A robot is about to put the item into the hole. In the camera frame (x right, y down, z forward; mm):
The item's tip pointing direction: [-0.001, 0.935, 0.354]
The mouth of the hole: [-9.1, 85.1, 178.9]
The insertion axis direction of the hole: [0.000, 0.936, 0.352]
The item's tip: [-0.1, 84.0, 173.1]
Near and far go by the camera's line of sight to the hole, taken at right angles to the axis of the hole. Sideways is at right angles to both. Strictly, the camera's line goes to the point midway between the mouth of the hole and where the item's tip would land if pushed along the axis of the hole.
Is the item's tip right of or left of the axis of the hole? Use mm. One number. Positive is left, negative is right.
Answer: -8.8

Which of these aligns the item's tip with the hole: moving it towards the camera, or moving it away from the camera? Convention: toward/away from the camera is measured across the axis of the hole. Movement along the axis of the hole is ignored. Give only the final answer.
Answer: Away

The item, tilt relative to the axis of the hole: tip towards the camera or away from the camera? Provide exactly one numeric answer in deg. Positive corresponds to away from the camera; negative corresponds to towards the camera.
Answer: 0
